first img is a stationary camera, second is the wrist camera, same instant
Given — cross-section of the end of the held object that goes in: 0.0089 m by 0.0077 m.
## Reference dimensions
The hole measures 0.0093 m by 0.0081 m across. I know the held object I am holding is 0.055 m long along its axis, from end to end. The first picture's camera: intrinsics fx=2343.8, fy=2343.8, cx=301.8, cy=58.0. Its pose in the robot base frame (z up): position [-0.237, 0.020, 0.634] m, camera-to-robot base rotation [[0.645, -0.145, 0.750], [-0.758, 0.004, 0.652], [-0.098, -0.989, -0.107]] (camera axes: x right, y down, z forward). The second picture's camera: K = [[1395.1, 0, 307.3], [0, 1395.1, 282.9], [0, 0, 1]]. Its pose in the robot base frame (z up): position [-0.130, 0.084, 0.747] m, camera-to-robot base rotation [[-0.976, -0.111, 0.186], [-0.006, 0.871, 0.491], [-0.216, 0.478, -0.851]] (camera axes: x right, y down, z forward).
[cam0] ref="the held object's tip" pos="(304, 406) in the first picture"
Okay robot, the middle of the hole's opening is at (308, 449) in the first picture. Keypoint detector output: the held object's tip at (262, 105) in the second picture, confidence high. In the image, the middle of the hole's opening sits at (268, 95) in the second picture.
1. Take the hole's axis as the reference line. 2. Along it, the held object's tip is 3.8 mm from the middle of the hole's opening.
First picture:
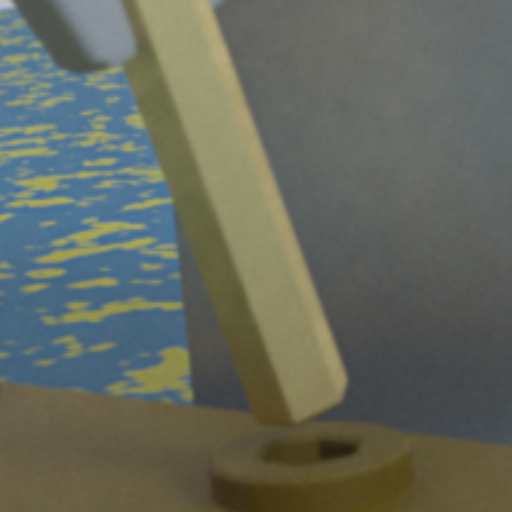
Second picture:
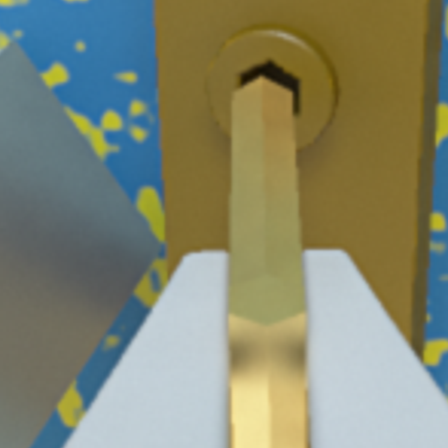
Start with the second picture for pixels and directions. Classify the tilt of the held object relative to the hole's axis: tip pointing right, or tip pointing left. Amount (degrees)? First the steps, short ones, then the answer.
Tip at (262, 105)
50 mm back along its center line: (267, 334)
If it were straight, that would be at (141, 289)
The difference has a component of 120.2 px right
At about 9.57 px/mm, that's 120.2 / 9.57 = 12.6 mm
Its back end leans asin(12.6 / 50) = 15° that way, so its tip points left
Answer: Left, 15°

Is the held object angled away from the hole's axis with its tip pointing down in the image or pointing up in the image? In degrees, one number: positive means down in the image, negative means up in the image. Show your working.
Tip at (262, 105)
50 mm back along its center line: (267, 334)
If it were straight, that would be at (141, 289)
The difference has a component of 41.0 px down in the image
At about 8.52 px/mm, that's 41.0 / 8.52 = 4.8 mm
Its back end leans asin(4.8 / 50) = 6° that way, so its tip points up in the image
Answer: -6
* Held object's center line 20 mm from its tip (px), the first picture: (227, 199)
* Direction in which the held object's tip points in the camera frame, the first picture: [0.33, 0.92, 0.23]
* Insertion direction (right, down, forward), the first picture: [0.10, 0.99, 0.11]
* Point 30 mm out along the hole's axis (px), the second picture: (206, 189)
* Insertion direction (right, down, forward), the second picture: [0.22, -0.48, 0.85]
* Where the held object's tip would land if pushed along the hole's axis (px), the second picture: (269, 94)
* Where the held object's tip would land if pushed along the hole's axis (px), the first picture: (308, 449)
